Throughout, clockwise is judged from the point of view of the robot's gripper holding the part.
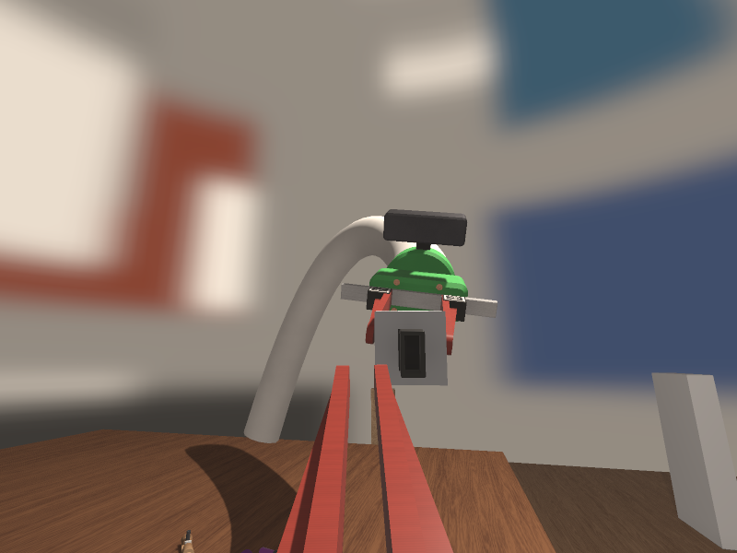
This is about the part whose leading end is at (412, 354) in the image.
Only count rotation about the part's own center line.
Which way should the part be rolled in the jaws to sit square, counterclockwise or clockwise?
Counterclockwise
